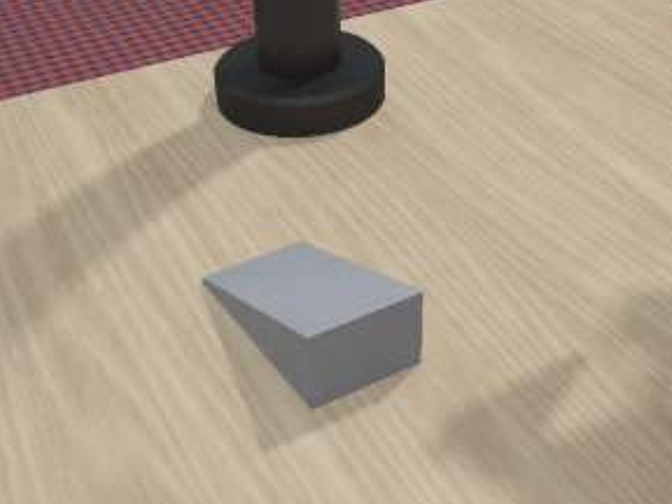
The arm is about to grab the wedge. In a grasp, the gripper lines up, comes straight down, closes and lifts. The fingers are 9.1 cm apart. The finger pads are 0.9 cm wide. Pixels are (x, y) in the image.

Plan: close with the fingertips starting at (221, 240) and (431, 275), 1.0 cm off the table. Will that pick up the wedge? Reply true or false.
false
